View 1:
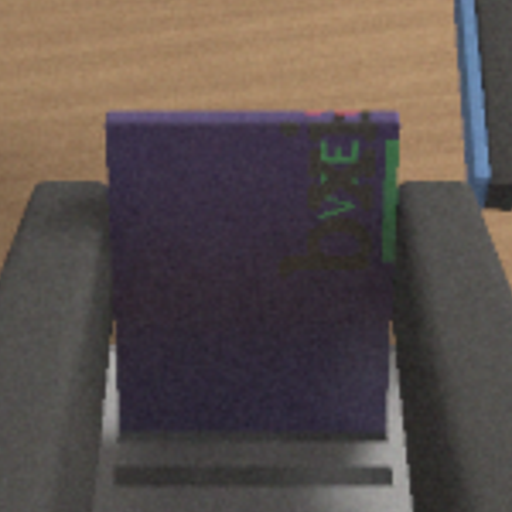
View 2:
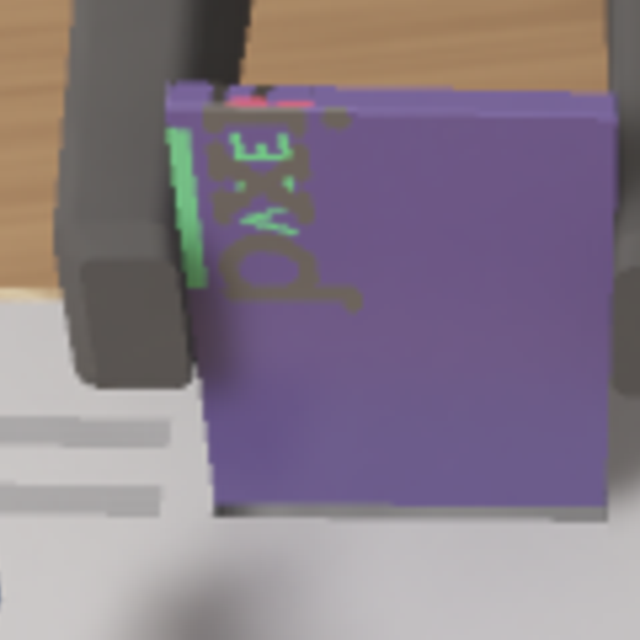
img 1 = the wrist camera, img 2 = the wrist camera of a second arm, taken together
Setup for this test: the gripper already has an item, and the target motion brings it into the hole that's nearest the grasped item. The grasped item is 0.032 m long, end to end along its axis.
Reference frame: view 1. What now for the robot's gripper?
It's lined up and straight, so guide it straight in.
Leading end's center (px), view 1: (252, 424)
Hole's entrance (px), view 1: (252, 432)
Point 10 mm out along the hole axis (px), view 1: (252, 342)
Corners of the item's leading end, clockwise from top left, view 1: (120, 417), (384, 417), (386, 432), (118, 432)
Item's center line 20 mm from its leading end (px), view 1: (252, 239)
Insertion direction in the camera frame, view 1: [0.00, 0.90, 0.43]
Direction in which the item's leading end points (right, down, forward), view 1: [0.00, 0.90, 0.43]
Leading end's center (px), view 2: (411, 494)
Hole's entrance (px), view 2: (411, 504)
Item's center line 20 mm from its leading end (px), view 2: (400, 260)
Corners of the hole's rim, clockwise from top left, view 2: (215, 486), (608, 491), (608, 522), (211, 517)
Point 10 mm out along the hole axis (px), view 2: (406, 393)
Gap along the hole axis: 0.9 mm
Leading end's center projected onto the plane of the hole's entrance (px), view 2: (411, 504)
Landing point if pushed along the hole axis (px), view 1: (252, 432)
